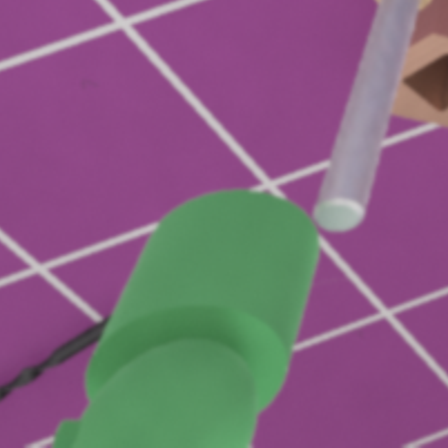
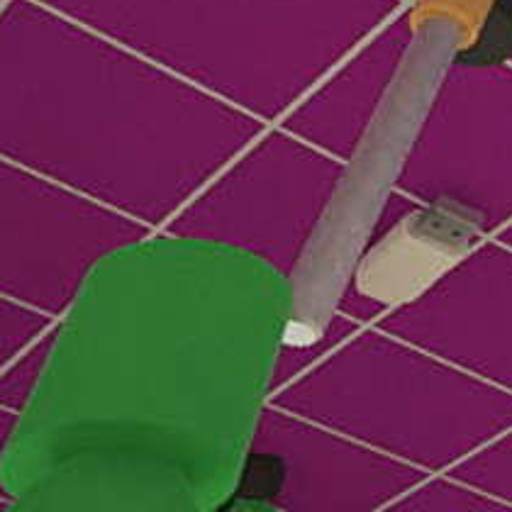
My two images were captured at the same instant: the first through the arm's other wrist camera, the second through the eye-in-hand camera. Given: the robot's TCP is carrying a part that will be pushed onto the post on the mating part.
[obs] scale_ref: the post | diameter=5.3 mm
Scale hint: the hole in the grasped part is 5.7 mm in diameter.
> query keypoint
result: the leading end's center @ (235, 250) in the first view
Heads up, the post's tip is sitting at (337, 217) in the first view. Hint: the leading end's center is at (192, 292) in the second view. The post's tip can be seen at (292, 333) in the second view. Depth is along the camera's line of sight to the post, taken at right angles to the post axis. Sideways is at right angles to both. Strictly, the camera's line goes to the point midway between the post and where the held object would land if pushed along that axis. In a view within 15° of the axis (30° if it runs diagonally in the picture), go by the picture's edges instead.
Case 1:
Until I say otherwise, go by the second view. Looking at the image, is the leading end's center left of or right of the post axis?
Left
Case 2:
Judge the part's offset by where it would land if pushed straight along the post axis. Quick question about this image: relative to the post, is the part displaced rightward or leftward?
It's displaced leftward.
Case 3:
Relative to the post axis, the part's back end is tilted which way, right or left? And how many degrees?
Right, 7.9°
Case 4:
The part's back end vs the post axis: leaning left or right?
Right
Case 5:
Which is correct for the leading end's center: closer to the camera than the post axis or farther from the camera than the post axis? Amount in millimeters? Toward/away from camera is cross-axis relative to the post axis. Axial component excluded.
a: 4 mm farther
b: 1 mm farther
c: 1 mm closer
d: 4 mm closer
d
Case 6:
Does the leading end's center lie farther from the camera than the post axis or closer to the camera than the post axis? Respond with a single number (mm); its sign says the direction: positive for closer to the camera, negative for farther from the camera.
4
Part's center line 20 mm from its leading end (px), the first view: (180, 396)
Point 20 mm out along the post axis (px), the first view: (291, 377)
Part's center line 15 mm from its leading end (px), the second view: (131, 448)
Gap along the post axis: 1 mm
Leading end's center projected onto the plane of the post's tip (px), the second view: (200, 278)
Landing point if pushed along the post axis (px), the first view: (239, 239)
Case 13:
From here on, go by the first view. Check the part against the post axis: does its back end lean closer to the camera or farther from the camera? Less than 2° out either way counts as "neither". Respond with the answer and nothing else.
Closer
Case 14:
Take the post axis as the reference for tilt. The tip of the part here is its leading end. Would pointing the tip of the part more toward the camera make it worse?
No
